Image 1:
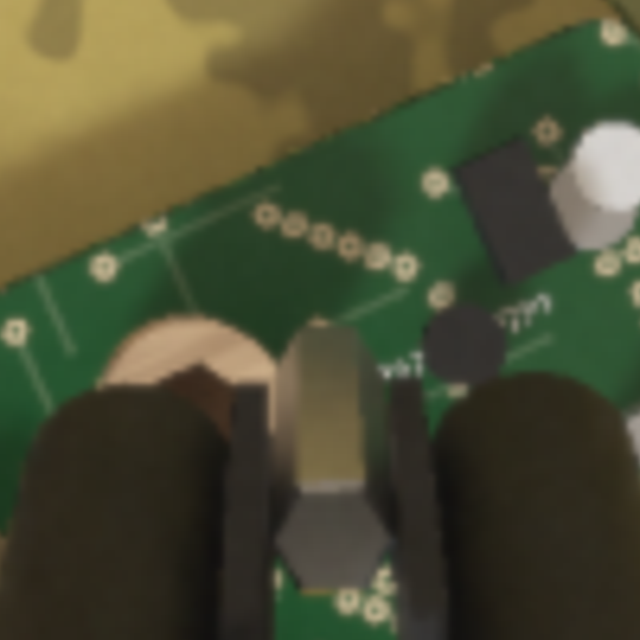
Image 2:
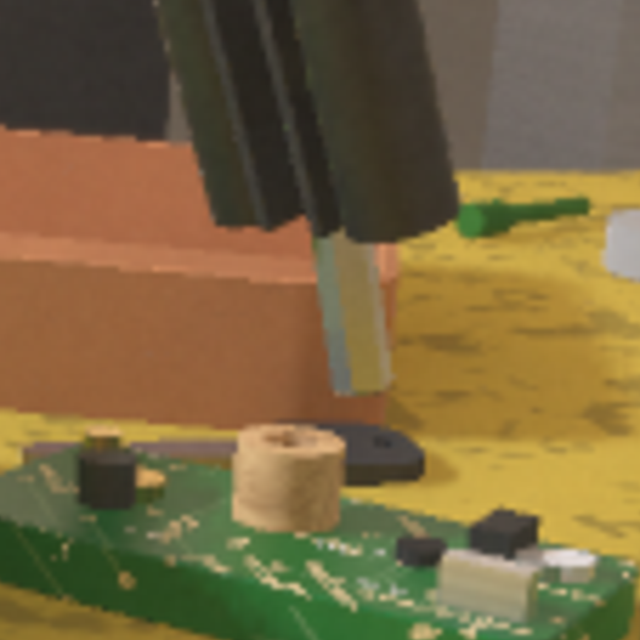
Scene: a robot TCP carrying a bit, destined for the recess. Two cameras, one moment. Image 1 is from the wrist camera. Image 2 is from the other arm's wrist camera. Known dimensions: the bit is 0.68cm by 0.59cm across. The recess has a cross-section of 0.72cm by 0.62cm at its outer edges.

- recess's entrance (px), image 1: [194, 416]
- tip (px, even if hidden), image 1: [327, 371]
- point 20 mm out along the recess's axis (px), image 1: [216, 441]
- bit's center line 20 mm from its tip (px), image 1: [330, 465]
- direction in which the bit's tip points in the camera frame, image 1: [-0.02, -0.11, 0.99]
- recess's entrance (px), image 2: [291, 439]
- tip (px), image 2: [363, 389]
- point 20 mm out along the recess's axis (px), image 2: [305, 264]
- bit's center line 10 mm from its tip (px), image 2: [351, 300]
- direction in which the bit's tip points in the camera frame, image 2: [0.14, 0.91, 0.39]
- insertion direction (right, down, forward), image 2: [-0.08, 0.93, 0.35]
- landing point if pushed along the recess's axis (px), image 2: [357, 454]
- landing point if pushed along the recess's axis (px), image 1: [315, 365]

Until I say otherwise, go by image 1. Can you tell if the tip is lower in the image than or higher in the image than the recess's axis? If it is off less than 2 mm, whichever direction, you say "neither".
higher

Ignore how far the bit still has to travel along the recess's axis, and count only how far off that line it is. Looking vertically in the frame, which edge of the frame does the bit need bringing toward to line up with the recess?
The bottom edge

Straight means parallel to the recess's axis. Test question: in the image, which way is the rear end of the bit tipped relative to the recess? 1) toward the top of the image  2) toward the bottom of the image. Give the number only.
2

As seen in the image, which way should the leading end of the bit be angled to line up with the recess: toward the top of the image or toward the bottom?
bottom

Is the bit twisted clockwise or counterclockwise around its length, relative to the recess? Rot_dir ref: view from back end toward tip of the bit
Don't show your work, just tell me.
clockwise

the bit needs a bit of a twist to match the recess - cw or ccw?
ccw
